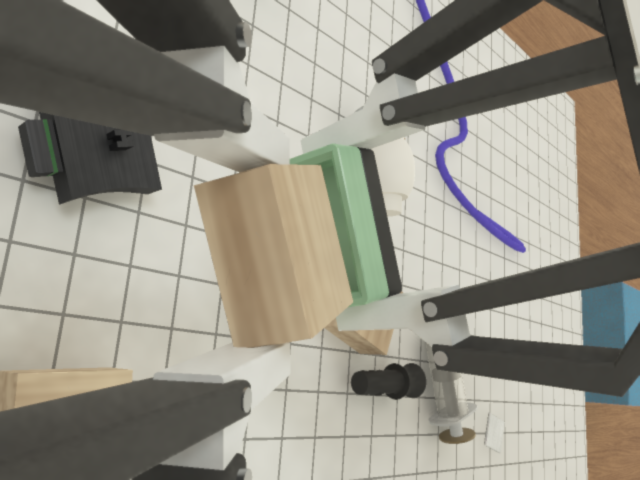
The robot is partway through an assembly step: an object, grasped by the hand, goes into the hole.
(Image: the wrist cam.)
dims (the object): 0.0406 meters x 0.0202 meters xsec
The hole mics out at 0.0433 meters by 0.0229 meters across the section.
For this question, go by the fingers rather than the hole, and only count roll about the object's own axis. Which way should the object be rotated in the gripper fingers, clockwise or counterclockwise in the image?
Clockwise
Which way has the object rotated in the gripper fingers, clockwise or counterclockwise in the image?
Counterclockwise
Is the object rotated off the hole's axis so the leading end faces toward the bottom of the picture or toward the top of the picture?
Up
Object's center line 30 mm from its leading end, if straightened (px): (235, 248)
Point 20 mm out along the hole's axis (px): (274, 235)
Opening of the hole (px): (313, 232)
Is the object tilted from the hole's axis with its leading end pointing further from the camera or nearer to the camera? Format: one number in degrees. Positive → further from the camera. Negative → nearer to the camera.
15.8
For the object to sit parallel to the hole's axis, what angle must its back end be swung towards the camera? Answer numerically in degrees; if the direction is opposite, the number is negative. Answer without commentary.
-15.8
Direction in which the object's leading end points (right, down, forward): [0.31, -0.12, 0.94]
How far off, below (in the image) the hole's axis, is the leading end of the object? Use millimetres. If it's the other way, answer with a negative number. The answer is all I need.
2
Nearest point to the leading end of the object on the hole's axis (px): (281, 235)
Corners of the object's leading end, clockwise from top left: (258, 182), (321, 165), (353, 301), (290, 313)
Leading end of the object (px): (305, 241)
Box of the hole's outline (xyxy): [273, 158, 355, 302]
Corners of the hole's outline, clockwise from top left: (273, 177), (328, 158), (355, 292), (298, 302)
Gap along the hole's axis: 17 mm
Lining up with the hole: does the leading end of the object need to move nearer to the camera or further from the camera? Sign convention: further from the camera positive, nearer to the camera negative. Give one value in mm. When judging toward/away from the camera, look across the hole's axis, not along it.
9
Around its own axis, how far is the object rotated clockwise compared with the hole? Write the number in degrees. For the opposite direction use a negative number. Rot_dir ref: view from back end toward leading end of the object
0.9
